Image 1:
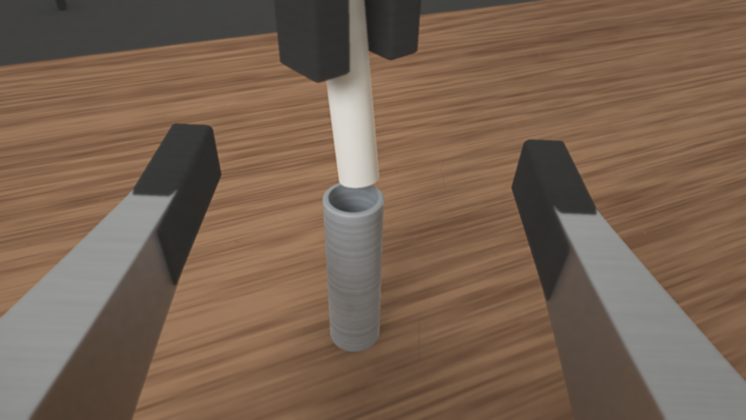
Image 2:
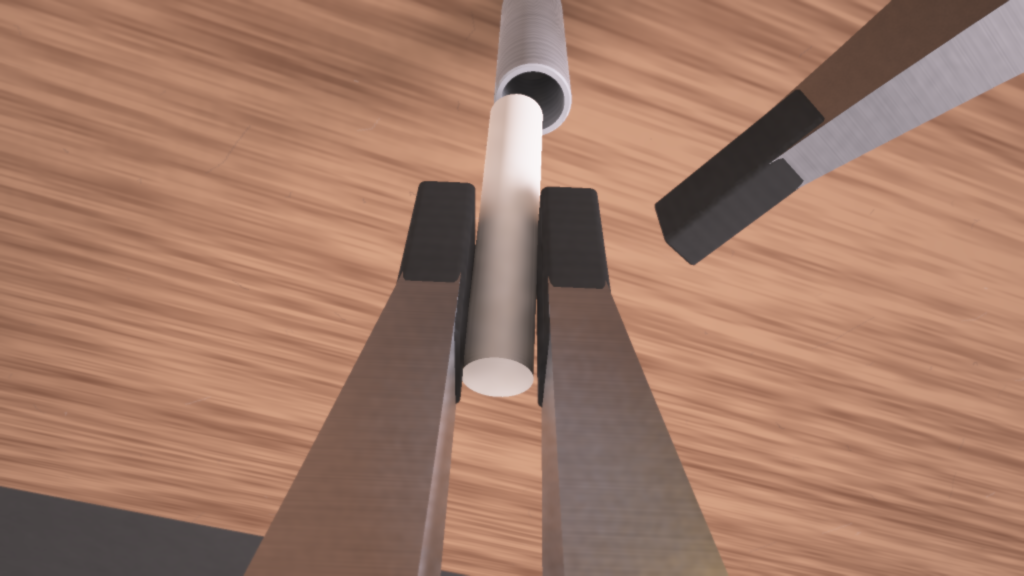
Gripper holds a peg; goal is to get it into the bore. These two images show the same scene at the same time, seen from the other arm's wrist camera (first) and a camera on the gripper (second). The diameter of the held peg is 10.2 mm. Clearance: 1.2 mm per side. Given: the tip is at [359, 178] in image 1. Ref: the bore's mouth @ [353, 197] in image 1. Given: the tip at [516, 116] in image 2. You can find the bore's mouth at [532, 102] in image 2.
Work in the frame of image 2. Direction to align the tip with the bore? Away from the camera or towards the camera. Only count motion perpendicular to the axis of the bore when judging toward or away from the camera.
Towards
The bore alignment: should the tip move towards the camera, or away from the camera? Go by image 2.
Towards
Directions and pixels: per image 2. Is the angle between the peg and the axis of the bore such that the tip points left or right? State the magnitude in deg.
Right, 1.7 degrees
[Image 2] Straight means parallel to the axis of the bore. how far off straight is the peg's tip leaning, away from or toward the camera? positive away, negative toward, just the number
-10.2°
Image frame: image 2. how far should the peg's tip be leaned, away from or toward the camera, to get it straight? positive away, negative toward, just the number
+10.2°
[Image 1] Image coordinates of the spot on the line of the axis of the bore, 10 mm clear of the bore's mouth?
[352, 163]
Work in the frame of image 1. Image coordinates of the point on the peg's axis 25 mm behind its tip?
[348, 80]
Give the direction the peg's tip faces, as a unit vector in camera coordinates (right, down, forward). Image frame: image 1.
[0.08, 0.87, 0.48]
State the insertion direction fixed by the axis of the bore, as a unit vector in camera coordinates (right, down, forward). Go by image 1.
[-0.01, 0.79, 0.61]
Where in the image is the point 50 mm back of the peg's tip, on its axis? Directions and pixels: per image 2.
[501, 319]
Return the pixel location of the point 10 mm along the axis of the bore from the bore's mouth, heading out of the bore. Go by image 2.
[532, 125]
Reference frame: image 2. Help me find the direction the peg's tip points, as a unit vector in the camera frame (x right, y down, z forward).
[0.05, -0.77, 0.64]
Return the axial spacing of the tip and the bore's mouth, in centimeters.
0.35 cm
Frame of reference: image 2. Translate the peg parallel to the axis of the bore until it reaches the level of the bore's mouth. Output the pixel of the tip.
[516, 108]
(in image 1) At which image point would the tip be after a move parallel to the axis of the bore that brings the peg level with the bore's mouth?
[359, 189]
